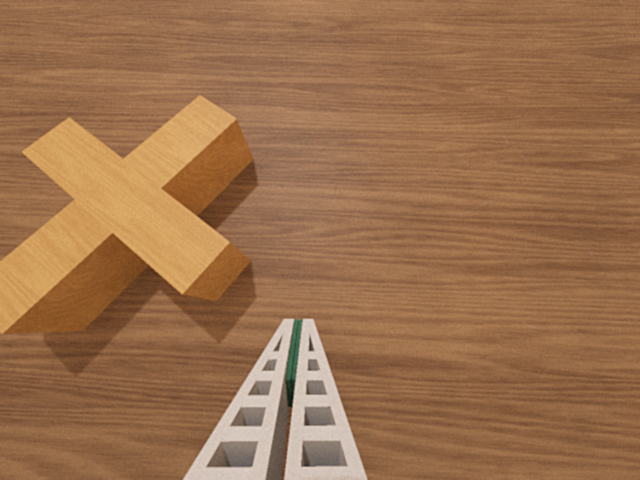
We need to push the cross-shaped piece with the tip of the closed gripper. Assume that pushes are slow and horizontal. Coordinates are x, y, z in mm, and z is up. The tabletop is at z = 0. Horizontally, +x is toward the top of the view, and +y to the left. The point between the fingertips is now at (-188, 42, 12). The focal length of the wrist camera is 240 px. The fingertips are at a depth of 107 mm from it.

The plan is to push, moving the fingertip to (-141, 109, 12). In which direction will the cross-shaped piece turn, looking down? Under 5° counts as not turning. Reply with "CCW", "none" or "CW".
none
